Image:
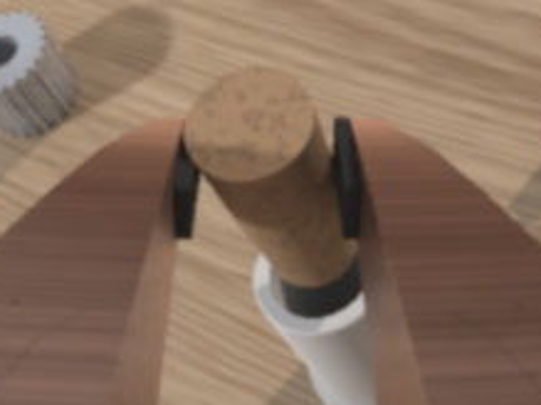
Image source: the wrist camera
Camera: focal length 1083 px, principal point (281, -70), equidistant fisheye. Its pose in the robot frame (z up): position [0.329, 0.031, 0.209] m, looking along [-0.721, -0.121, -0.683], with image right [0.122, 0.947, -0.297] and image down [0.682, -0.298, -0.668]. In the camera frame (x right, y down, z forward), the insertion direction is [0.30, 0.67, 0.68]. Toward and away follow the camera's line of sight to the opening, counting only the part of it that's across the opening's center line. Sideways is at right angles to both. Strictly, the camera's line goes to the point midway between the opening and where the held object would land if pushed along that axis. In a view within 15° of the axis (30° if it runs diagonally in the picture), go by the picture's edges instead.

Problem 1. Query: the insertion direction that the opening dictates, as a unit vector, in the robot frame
[0.00, 0.00, -1.00]
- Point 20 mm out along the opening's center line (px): (285, 217)
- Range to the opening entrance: 19.0 cm
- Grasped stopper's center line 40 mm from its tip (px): (251, 128)
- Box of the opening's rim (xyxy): [268, 224, 370, 318]
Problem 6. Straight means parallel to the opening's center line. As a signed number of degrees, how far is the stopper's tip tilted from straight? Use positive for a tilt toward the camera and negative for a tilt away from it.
-4°
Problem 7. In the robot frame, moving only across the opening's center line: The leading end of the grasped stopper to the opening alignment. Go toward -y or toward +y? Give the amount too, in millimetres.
-y, 1 mm
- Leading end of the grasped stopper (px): (312, 246)
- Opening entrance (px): (319, 270)
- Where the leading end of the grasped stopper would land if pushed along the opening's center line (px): (324, 265)
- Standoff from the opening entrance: 8 mm
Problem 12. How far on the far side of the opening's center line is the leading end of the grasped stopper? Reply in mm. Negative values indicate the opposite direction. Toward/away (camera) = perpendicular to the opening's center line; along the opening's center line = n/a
0
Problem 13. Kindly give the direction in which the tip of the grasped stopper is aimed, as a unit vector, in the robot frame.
[-0.06, -0.06, -1.00]
